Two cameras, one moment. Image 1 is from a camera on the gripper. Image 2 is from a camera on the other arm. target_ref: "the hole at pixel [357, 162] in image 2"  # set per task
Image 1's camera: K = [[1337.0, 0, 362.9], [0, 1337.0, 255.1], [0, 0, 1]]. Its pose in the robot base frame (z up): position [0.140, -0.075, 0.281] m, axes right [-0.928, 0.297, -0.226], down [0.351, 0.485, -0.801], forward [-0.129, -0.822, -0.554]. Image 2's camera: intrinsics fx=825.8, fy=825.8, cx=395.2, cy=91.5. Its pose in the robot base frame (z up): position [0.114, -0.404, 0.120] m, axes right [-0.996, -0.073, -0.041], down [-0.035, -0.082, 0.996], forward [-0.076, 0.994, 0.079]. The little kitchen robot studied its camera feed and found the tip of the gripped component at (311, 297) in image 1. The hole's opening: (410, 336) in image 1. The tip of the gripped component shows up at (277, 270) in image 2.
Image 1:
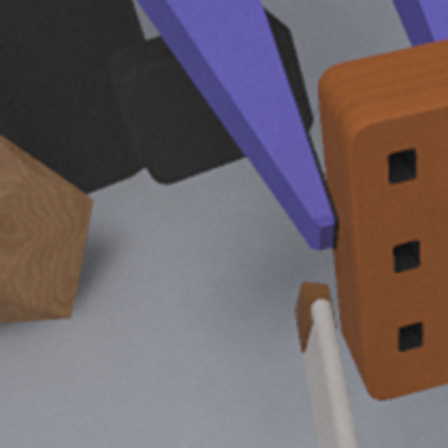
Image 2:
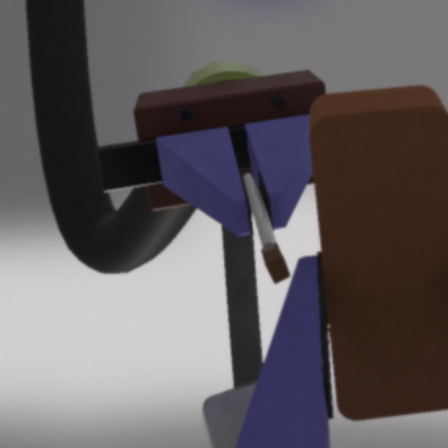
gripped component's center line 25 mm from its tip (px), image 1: (333, 417)
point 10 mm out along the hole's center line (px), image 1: (431, 378)
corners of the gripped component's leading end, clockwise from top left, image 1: (301, 280), (329, 283), (320, 313), (293, 310)
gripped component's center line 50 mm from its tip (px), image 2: (257, 206)
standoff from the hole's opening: 13.3 mm
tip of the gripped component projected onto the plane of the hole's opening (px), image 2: (274, 300)
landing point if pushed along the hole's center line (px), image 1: (286, 240)

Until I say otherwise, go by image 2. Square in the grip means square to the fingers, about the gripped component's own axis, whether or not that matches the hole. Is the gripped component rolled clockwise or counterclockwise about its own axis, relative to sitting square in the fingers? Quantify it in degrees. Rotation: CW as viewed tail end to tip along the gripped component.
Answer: clockwise, 17°

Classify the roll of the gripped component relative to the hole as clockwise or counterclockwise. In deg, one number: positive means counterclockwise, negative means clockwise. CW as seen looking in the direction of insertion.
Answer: -18

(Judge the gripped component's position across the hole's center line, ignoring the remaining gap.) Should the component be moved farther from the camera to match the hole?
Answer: No

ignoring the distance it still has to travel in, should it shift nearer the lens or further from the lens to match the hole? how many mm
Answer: nearer the lens, 28.7 mm

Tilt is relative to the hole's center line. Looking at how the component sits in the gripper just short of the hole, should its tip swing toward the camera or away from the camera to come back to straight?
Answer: Its tip should swing 6° away from the camera.

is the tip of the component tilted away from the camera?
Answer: no

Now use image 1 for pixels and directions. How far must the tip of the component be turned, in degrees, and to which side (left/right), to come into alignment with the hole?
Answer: 8 degrees, left

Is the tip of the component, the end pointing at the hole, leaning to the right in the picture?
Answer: Yes
